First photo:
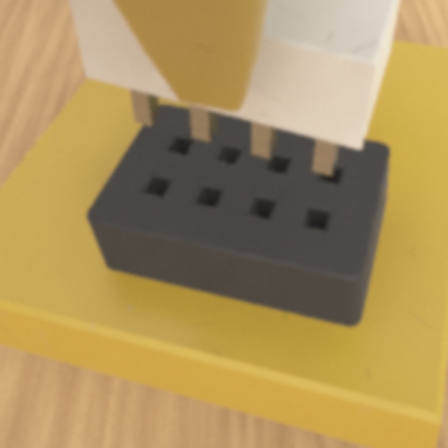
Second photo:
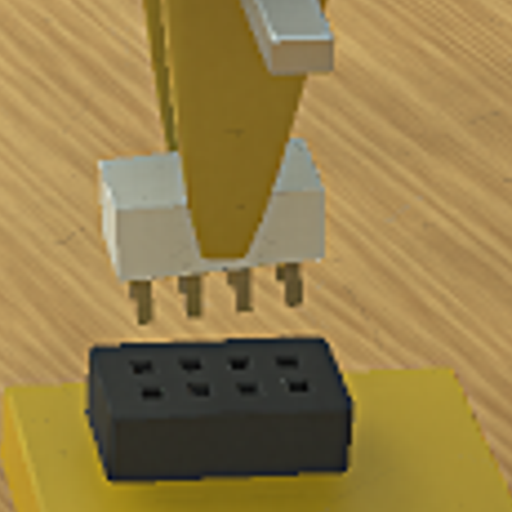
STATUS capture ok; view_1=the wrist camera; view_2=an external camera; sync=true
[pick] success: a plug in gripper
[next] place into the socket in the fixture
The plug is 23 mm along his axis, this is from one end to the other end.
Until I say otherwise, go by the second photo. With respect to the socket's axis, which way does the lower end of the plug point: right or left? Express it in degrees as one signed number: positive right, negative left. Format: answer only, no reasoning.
+5.6
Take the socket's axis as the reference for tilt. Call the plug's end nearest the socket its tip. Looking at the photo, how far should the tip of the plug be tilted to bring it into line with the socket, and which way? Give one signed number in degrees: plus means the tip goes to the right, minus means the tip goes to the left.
-5.6°
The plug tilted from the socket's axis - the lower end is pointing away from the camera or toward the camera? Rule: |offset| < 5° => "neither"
neither
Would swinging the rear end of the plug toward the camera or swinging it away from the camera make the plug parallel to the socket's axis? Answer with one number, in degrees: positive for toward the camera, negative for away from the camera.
-1.2
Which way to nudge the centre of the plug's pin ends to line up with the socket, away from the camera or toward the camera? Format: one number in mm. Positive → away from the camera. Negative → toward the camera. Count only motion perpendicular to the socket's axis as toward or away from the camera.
-0.4
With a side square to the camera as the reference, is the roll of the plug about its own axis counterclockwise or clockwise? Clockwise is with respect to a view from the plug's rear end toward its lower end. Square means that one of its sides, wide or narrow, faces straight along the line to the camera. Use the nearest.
Counterclockwise
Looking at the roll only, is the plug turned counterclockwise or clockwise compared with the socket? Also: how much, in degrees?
Clockwise, 1.2°
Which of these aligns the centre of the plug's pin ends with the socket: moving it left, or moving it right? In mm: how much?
Right, 1.9 mm
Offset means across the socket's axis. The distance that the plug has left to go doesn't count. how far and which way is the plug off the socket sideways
1.9 mm left
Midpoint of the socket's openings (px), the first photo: (244, 178)
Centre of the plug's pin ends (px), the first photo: (245, 118)
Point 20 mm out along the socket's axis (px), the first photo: (229, 77)
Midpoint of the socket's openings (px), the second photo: (220, 375)
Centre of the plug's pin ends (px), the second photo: (214, 298)
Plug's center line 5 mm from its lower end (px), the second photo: (214, 271)
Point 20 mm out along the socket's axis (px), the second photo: (229, 267)
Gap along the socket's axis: 13.8 mm
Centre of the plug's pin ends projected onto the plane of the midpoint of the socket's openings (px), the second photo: (209, 373)
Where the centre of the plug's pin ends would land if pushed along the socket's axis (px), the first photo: (254, 185)
